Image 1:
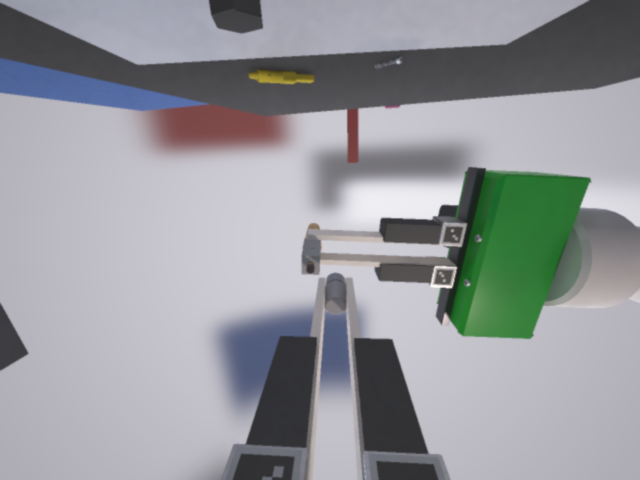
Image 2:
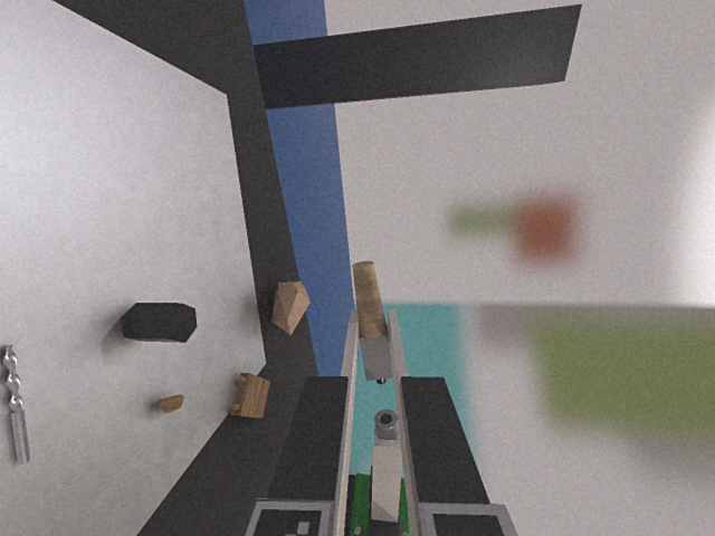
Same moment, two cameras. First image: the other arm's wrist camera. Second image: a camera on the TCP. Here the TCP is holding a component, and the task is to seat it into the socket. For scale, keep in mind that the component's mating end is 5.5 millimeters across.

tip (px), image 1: (310, 270)
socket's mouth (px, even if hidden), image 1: (335, 280)
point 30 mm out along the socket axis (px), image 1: (335, 256)
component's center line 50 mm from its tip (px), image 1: (313, 236)
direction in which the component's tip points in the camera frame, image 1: [-0.01, 0.44, -0.90]
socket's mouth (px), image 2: (385, 418)
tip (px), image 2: (381, 381)
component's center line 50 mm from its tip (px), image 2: (368, 296)
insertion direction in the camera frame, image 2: [0.15, 0.94, 0.32]
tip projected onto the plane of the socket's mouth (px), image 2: (383, 394)
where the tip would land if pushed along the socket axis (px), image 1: (309, 278)

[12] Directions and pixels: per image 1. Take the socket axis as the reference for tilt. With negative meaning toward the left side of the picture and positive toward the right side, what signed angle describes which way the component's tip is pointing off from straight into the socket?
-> +3°

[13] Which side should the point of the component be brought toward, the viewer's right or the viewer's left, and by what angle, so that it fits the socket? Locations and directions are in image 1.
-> The viewer's left, 3°
